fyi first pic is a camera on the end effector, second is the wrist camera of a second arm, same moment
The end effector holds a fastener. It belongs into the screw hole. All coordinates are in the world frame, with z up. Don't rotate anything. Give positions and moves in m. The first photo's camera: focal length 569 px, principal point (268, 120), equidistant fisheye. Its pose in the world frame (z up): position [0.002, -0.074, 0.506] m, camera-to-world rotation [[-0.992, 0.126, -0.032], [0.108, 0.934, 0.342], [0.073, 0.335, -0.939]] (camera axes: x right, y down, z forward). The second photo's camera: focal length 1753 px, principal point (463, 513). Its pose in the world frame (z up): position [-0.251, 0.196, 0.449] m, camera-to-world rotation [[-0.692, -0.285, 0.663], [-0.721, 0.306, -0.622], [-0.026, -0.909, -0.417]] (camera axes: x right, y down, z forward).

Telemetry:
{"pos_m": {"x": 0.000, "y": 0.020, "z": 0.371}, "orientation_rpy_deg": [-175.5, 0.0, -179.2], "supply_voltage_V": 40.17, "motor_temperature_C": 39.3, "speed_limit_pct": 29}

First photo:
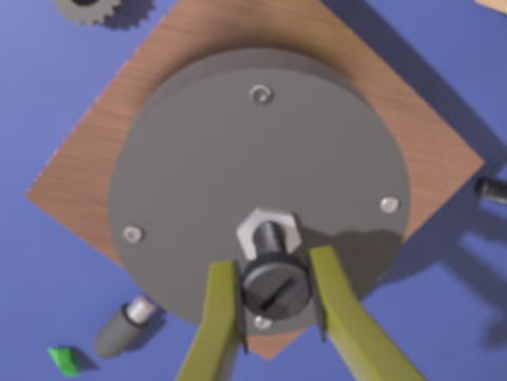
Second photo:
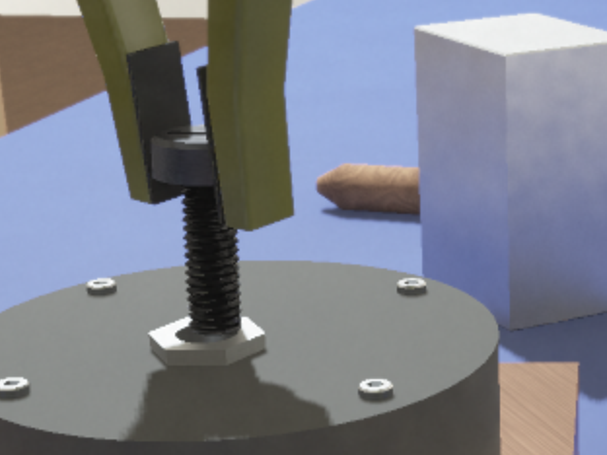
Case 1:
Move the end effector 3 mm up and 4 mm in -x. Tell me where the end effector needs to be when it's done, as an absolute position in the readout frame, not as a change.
{"x": -0.004, "y": 0.020, "z": 0.374}
